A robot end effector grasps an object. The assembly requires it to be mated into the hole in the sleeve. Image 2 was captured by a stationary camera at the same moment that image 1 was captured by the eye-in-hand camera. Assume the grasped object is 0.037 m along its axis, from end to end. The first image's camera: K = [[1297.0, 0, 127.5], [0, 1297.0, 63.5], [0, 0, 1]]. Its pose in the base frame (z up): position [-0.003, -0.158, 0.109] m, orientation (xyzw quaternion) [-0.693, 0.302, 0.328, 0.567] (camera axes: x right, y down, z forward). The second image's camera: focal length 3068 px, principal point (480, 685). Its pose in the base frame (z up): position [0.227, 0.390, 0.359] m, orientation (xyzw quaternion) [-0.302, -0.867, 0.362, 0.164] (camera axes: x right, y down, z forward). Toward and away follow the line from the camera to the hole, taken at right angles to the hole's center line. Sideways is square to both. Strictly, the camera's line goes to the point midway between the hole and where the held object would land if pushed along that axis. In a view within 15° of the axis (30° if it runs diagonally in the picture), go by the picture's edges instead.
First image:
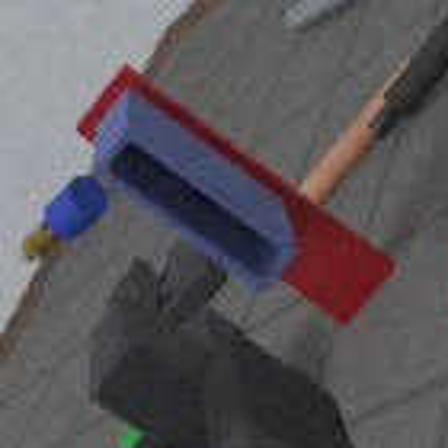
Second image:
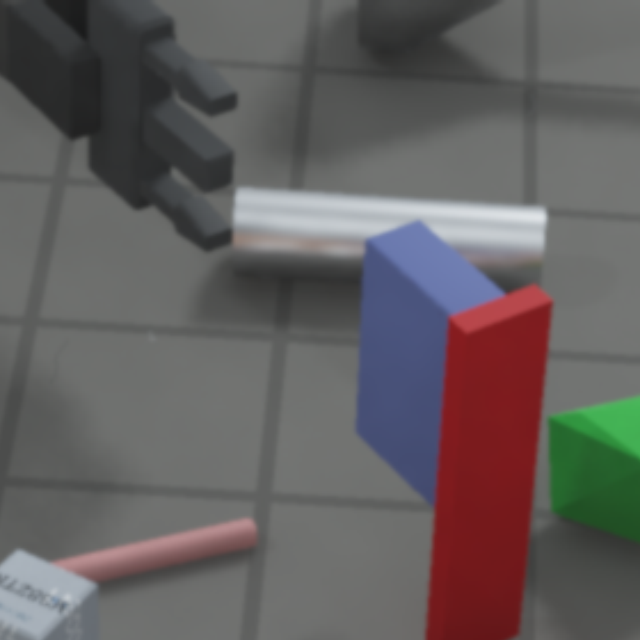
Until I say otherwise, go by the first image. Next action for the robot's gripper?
It's lined up and straight, so guide it straight in.
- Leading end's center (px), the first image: (212, 331)
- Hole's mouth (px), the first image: (196, 211)
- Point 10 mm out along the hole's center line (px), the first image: (199, 230)
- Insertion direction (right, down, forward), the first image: [0.00, -0.23, 0.97]
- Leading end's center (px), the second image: (221, 173)
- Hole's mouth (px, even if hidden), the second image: (386, 328)
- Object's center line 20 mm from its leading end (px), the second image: (158, 120)
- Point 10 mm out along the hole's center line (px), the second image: (353, 297)
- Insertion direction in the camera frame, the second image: [0.58, 0.59, -0.57]
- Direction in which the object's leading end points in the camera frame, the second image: [0.61, 0.57, -0.54]
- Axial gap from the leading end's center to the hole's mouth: 52.0 mm
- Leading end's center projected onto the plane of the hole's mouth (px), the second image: (386, 325)
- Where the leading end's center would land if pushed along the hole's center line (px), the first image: (194, 209)
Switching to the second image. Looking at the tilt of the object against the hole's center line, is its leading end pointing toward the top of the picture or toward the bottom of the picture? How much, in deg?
Up, 2 degrees
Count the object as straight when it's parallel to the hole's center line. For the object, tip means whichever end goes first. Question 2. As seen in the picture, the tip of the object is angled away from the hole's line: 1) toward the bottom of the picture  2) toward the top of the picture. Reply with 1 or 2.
2
